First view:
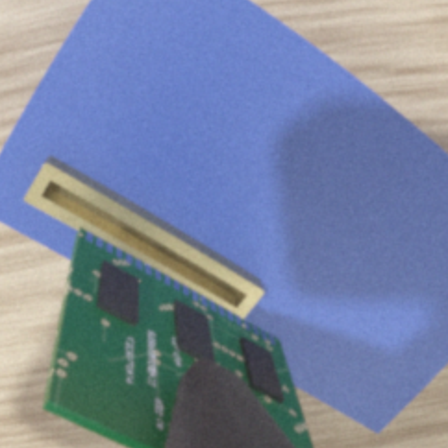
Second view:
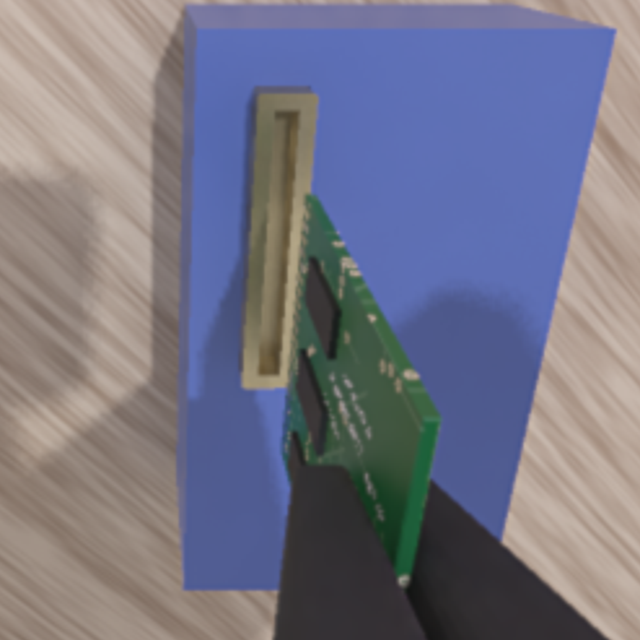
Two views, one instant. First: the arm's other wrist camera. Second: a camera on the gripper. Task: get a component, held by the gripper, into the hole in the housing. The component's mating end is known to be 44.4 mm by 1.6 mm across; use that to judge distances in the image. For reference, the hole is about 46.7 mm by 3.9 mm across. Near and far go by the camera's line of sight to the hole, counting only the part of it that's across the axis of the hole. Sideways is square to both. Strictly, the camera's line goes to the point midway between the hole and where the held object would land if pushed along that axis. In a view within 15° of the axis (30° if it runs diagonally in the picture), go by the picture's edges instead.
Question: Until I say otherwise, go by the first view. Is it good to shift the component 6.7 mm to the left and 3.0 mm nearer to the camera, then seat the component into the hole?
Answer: Yes. It's already straight, so go ahead.
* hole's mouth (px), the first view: (147, 246)
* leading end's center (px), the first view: (183, 288)
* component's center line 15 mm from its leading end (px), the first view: (189, 331)
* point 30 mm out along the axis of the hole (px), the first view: (144, 322)
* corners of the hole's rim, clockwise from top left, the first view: (50, 179), (247, 295), (236, 308), (40, 196)
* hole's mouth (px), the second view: (277, 252)
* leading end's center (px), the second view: (296, 331)
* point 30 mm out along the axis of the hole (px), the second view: (316, 349)
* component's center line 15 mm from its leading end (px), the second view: (317, 392)
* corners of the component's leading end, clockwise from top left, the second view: (304, 196), (315, 196), (290, 447), (280, 447)
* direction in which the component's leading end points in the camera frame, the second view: [-0.01, -0.41, 0.91]
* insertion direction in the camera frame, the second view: [-0.01, -0.37, 0.93]
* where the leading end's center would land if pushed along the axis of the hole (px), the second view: (282, 292)
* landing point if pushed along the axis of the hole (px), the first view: (181, 259)
